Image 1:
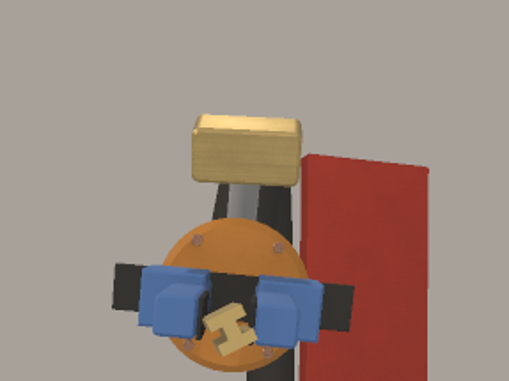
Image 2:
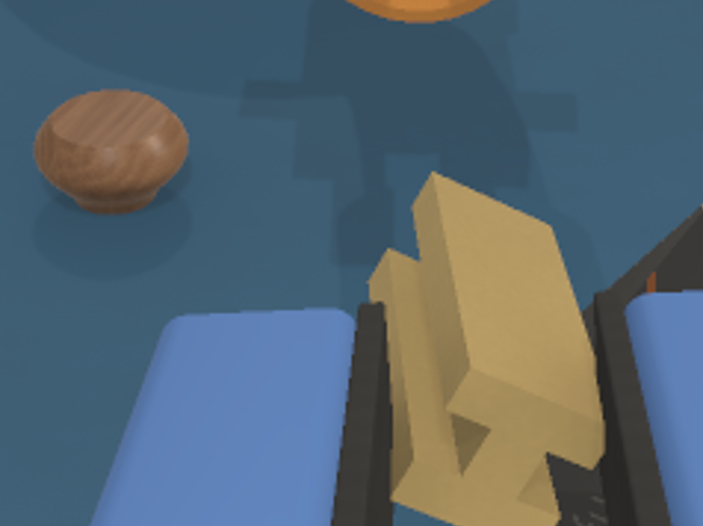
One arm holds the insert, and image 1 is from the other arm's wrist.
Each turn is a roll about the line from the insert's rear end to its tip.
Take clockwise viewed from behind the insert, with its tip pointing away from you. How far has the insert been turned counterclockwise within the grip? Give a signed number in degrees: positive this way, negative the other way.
-32
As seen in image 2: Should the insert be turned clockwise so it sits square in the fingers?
No
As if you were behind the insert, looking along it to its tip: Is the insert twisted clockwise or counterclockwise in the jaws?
Clockwise
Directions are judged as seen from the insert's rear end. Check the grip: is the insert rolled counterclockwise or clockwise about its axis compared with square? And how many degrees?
Clockwise, 32°
